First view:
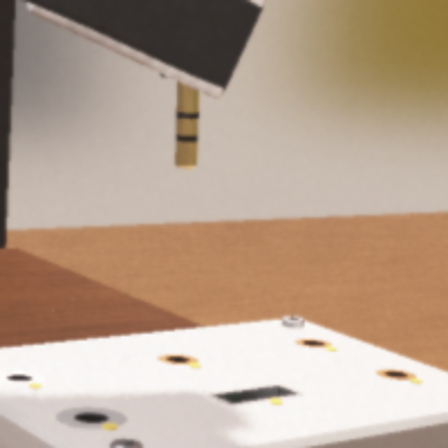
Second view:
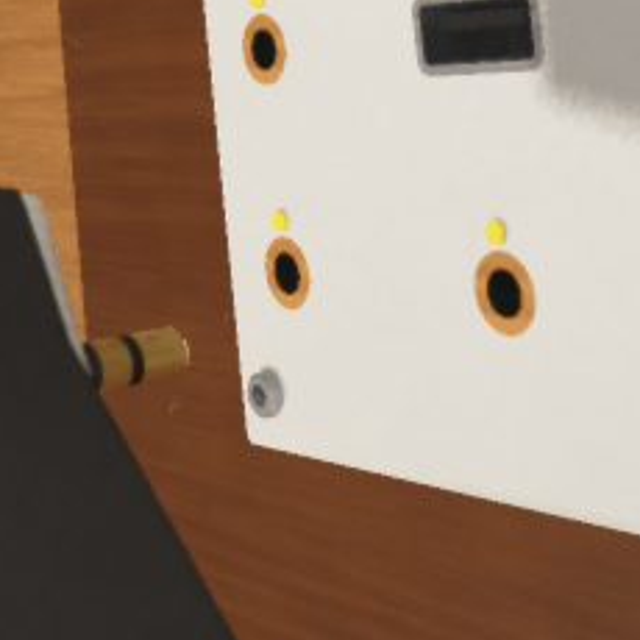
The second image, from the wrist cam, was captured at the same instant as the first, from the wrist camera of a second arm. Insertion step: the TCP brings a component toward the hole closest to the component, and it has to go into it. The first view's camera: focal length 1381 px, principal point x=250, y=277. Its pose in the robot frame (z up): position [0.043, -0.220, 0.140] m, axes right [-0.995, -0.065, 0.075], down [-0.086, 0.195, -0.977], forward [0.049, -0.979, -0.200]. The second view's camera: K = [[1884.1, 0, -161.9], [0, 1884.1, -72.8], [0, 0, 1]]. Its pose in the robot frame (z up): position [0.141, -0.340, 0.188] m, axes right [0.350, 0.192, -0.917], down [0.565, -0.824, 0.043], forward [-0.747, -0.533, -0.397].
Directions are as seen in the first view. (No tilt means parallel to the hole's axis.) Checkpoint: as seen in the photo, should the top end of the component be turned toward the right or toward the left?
right
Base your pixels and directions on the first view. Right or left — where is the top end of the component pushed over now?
It is pushed over to the left.
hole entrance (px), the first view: x=178, y=359
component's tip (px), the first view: x=186, y=167
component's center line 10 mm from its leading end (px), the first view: x=187, y=103
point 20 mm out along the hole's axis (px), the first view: x=186, y=236
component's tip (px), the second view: x=179, y=350
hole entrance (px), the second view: x=504, y=293
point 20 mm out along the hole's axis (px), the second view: x=297, y=325
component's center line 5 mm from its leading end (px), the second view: x=121, y=361
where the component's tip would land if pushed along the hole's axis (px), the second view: x=510, y=298
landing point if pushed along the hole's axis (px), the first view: x=173, y=359
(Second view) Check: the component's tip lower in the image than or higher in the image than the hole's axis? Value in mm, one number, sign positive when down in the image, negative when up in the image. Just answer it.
0
